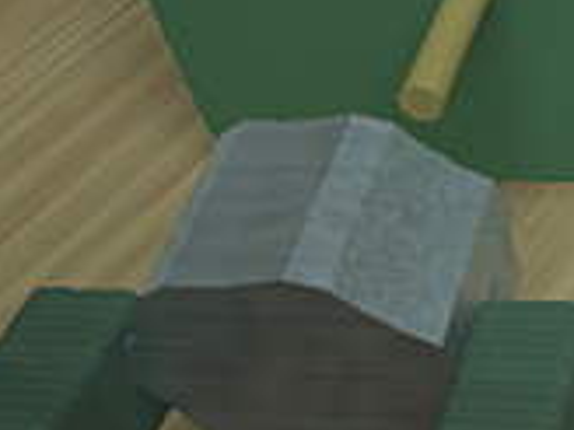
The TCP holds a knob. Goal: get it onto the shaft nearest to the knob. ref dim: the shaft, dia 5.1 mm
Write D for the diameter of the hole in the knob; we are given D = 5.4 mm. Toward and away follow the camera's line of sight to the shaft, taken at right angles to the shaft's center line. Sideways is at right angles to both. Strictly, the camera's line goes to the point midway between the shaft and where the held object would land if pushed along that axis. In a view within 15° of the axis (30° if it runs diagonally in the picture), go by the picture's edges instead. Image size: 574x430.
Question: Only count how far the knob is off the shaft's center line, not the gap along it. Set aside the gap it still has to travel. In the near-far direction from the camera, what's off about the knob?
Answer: It's too near the camera.
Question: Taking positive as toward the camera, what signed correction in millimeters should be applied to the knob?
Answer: -3 mm
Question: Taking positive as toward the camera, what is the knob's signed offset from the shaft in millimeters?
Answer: +3 mm
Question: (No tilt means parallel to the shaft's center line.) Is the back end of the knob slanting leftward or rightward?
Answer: It slants rightward.
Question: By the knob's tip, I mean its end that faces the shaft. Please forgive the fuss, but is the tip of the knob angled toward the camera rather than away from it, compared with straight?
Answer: Yes
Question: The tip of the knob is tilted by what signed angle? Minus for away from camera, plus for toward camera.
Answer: +4°
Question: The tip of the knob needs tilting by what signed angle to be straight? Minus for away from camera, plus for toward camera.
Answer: -4°
